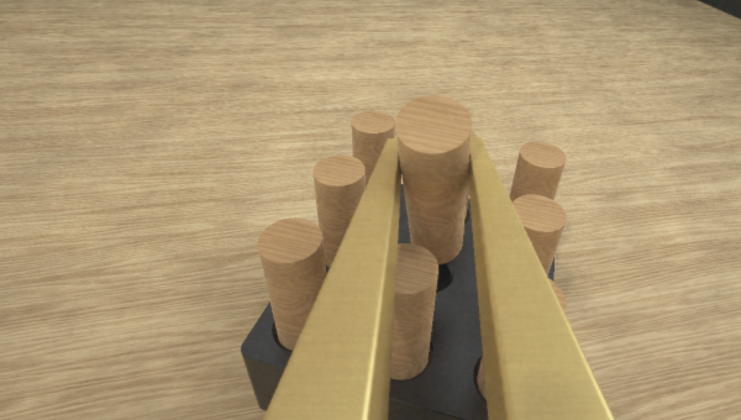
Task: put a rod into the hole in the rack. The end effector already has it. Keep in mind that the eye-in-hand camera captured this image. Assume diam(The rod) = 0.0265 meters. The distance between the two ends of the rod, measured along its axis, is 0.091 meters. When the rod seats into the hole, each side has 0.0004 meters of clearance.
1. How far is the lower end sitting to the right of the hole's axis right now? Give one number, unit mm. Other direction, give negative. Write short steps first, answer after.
Lower end at (436, 239), hole at (427, 270)
Gap along the axis ≈ 37.7 mm
Pushed straight in, it lands at (431, 287)
Its miss has a component of 5.7 px to the right
Scale that way ≈ 1.75 px/mm
Offset = 5.7 / 1.75 = 3.3 mm
Answer: 3.3

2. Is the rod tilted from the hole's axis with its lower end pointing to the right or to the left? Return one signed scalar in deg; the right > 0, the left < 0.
4

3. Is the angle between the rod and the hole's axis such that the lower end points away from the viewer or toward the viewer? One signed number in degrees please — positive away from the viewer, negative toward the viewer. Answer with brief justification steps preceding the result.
If it were straight, the rod would be seen about 44° from end-on
It's seen about 26° from end-on
Its rear end leans 44 - 26 = 18° toward the viewer, so its lower end points away from the viewer
Answer: 18

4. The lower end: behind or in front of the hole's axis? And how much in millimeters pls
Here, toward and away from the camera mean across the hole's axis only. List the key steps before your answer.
Lower end at (436, 239), hole at (427, 270)
Gap along the axis ≈ 37.7 mm
Pushed straight in, it lands at (431, 287)
Its miss has a component of 15.6 px toward the viewer
Scale that way ≈ 1.4 px/mm
Offset = 15.6 / 1.4 = 11.1 mm
Answer: 11.1 mm in front
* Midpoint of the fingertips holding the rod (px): (434, 146)
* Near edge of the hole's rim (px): (425, 290)
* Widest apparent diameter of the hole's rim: 47 px
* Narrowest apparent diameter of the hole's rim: 37 px
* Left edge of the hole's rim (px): (404, 268)
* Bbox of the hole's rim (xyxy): [404, 253, 450, 290]
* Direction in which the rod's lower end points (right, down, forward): [0.02, 0.59, 0.81]
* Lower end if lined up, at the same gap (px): (432, 223)
